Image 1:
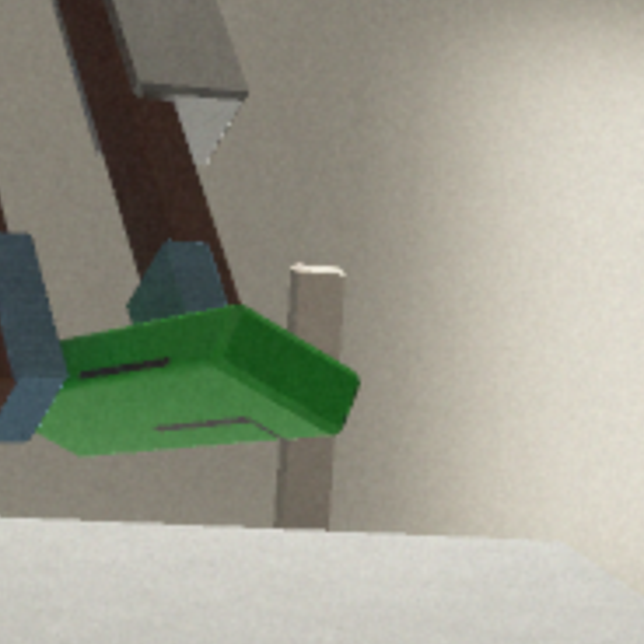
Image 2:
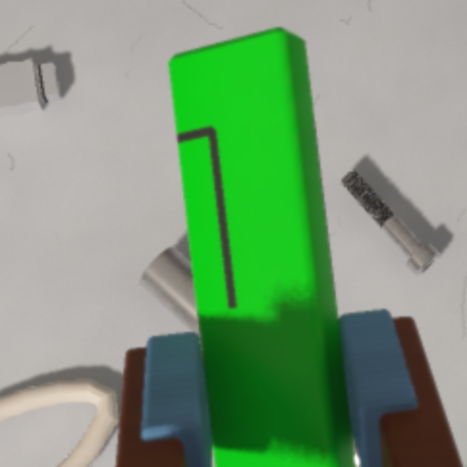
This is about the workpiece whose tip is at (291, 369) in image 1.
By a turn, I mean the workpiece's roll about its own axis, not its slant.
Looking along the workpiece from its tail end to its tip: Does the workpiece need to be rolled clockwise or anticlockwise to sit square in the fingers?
clockwise
